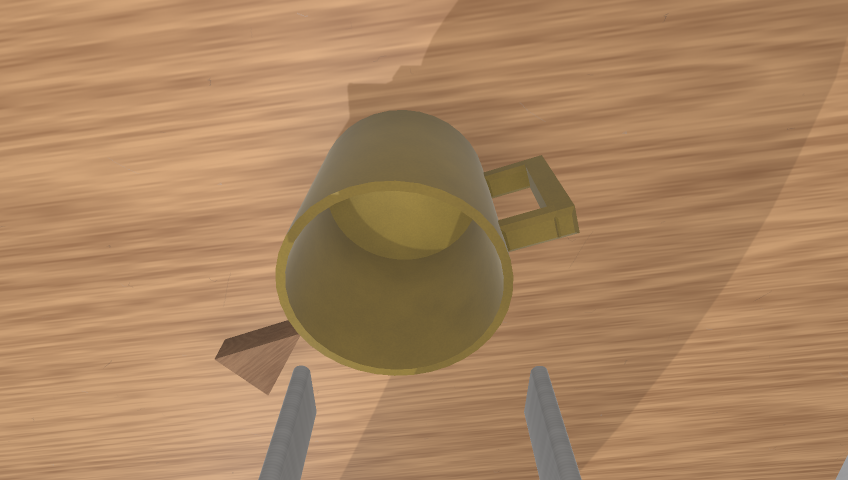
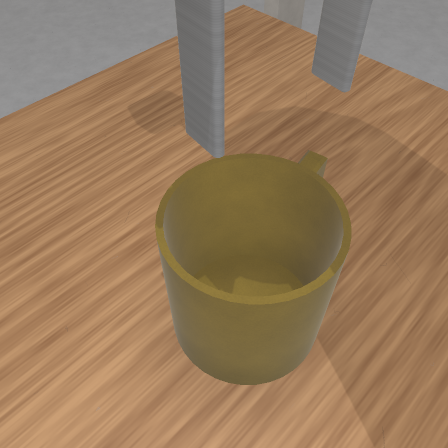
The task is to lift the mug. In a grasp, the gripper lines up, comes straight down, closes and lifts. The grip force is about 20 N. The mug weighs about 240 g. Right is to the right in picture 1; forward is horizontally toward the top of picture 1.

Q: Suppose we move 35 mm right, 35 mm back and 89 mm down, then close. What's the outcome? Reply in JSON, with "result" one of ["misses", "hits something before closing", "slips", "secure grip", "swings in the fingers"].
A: {"result": "hits something before closing"}

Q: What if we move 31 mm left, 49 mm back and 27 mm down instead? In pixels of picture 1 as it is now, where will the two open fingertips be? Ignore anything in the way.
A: (259, 427) and (413, 427)

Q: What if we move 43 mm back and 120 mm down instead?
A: (368, 271) and (474, 272)

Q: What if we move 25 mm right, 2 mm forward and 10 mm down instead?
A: (407, 356) and (606, 356)

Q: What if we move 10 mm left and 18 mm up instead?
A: (255, 447) and (497, 447)

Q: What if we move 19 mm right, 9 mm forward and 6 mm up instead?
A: (381, 383) and (611, 383)

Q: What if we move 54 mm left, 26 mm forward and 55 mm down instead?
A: (180, 211) and (347, 211)

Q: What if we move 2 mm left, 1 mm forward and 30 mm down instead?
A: (326, 315) and (503, 316)
